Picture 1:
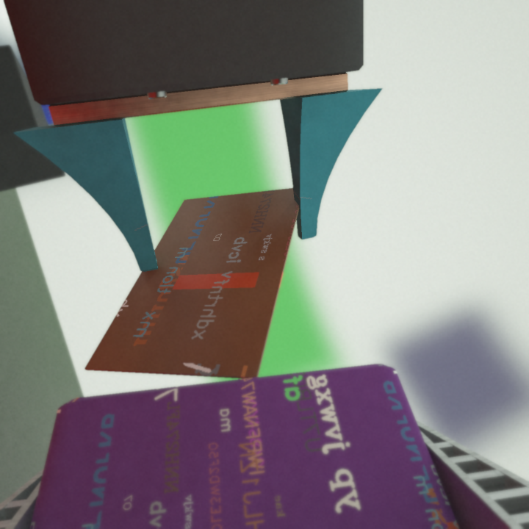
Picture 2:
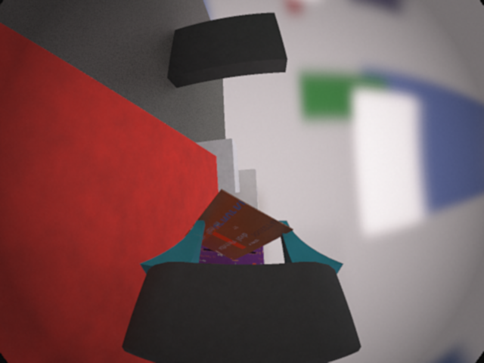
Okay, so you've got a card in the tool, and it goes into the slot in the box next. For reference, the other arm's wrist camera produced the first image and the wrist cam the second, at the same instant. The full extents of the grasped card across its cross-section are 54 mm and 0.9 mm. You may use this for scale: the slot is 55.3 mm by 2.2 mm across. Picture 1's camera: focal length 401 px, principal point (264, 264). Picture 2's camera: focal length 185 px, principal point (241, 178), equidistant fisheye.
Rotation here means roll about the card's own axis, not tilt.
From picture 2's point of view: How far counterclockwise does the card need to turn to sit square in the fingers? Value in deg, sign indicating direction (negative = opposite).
16
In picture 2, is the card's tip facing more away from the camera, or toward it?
Away
